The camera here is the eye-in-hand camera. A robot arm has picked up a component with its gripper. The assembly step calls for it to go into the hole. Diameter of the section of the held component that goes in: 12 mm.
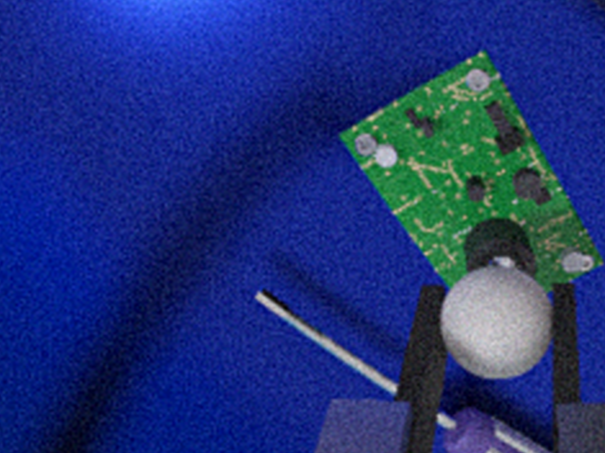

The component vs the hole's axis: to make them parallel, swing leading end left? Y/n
yes
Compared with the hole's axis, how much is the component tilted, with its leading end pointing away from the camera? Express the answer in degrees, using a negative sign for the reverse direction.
12
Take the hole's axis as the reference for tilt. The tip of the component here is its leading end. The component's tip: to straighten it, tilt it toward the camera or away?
Toward, by 12°.
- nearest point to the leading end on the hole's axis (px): (503, 273)
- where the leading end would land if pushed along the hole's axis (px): (504, 272)
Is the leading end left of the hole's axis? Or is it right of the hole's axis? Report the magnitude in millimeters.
right, 1 mm
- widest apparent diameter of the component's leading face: 42 px
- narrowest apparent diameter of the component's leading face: 38 px
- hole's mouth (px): (502, 270)
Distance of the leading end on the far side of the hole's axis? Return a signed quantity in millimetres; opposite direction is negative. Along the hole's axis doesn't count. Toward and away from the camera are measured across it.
1
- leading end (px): (505, 275)
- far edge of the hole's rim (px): (506, 289)
